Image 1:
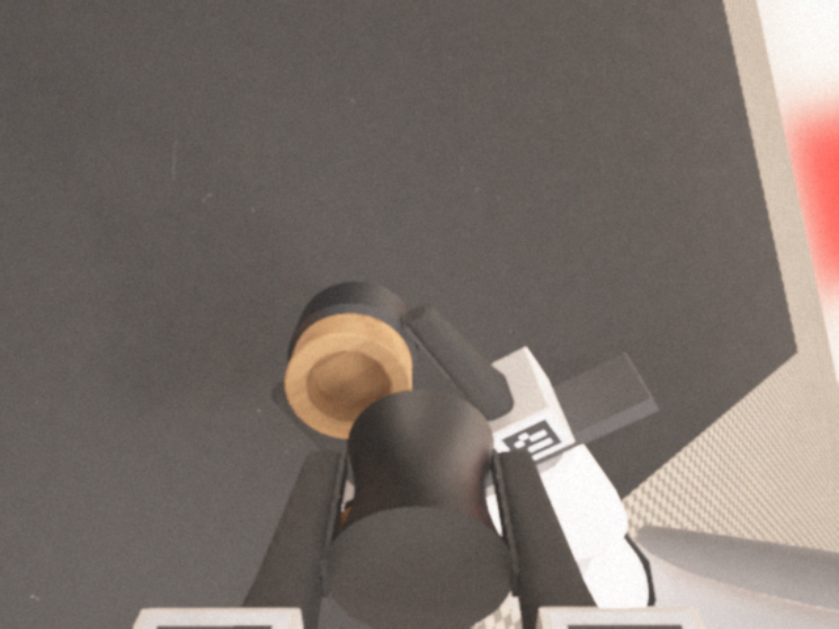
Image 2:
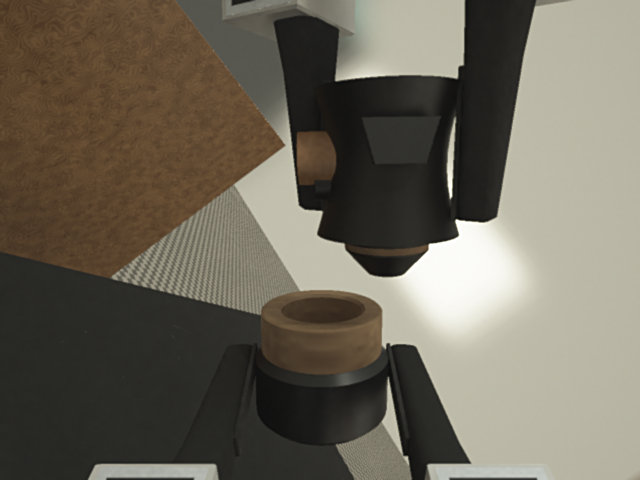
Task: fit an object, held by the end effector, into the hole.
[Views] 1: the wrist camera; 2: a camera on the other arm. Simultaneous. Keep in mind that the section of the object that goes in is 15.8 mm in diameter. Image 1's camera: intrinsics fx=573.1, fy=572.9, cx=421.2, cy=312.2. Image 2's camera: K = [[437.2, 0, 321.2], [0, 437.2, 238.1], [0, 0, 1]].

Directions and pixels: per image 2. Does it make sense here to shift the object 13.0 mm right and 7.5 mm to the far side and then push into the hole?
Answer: No. That move goes the wrong way. Shift the object 13.0 mm left and 7.5 mm to the far side. Then guide it straight in.
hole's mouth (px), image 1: [348, 389]
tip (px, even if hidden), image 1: [421, 422]
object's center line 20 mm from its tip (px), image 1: [420, 502]
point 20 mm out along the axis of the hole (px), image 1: [335, 454]
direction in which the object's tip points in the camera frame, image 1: [0.01, -0.46, 0.89]
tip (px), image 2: [386, 272]
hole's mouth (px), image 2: [321, 307]
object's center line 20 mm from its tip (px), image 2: [387, 166]
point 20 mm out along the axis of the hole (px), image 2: [321, 214]
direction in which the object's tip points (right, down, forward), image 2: [0.02, 0.98, 0.19]
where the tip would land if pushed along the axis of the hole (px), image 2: [384, 321]
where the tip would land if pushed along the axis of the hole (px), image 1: [421, 392]
